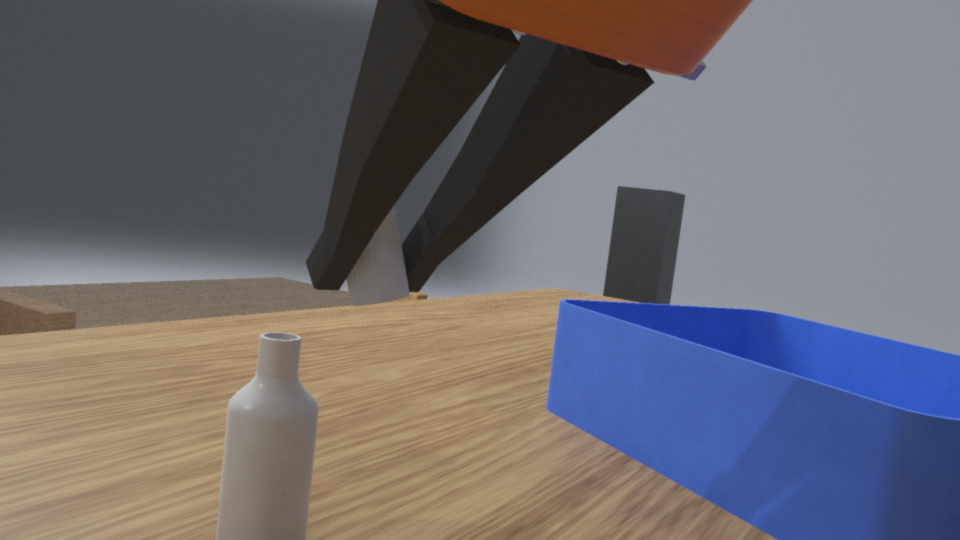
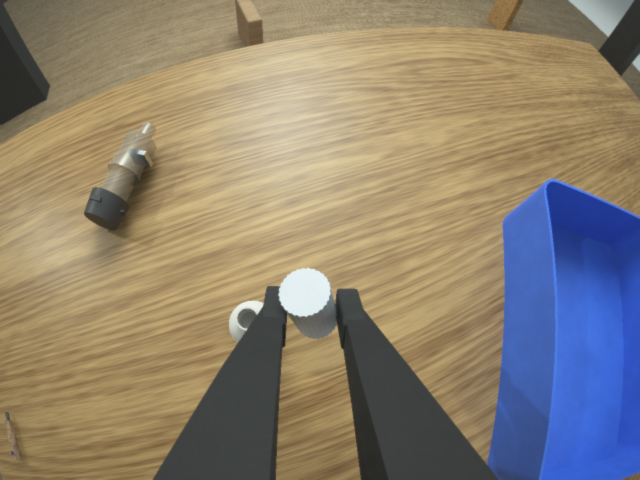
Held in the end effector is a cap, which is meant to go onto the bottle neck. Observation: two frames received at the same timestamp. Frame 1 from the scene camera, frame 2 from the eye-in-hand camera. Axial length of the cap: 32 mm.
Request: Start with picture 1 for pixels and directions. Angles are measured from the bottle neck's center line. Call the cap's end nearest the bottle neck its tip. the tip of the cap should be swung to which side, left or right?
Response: left
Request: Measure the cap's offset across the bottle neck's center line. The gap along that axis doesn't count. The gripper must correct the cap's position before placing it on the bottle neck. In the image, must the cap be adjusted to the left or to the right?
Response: To the left
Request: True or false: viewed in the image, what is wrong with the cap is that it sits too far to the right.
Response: True
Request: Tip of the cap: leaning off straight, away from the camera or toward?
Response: Toward
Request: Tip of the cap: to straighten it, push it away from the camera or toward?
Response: Away
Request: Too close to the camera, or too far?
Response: Too far.
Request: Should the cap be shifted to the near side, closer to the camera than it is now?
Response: Yes
